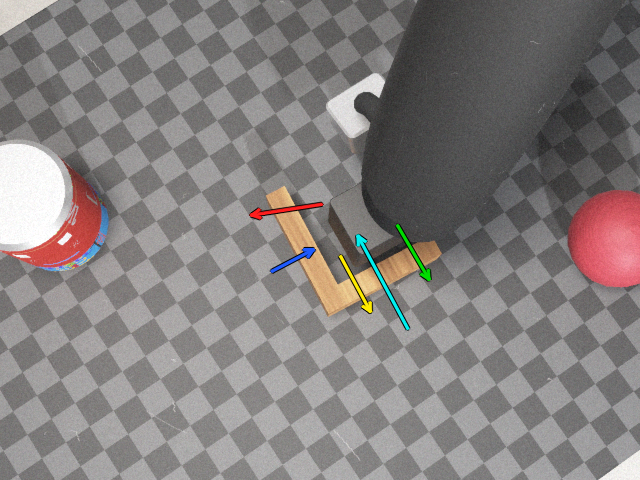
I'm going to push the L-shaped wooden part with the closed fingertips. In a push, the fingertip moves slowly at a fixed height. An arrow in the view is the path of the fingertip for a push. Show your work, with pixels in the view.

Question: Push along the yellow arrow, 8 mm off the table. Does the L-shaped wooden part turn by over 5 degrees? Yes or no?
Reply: Center of mass: [342, 260]
Path: [340, 256] to [370, 311]
Looking along the push, its line passes 1 mm left of the center of mass.
That leaves almost no lever to turn it.
Answer: No
